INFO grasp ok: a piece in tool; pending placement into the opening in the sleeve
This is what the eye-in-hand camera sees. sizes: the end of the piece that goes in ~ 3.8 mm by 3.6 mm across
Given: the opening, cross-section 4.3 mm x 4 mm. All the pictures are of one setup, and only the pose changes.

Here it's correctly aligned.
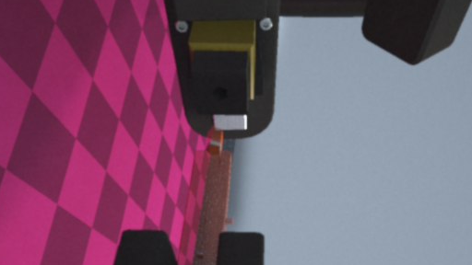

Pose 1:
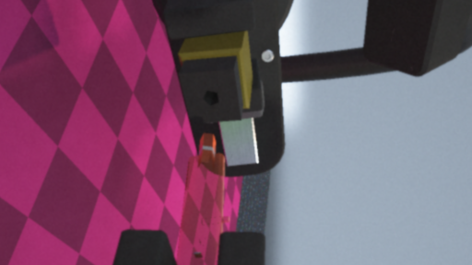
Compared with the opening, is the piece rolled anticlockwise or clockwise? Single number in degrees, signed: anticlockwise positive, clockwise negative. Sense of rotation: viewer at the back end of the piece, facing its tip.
1
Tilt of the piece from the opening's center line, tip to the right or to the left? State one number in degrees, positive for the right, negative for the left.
-6

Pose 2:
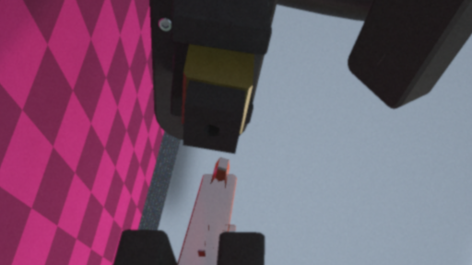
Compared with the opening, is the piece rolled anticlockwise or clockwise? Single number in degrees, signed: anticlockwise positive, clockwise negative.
13
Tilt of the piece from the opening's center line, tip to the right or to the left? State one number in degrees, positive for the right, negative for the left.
4

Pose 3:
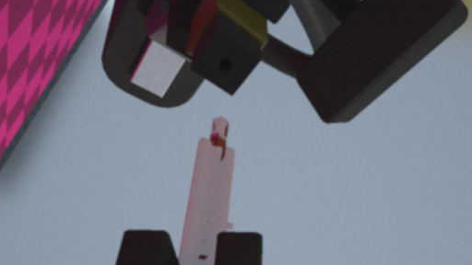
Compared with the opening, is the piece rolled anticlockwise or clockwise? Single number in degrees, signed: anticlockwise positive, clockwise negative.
9
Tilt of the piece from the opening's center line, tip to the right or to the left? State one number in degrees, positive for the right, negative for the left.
3

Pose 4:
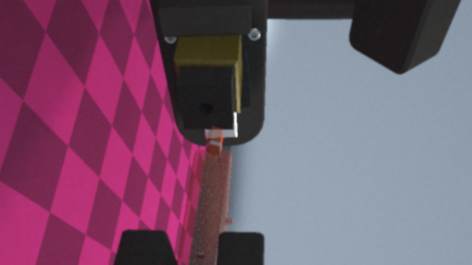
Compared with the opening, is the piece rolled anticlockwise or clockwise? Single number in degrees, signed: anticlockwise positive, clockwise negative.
0
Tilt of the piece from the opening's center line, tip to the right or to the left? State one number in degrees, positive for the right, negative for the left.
1
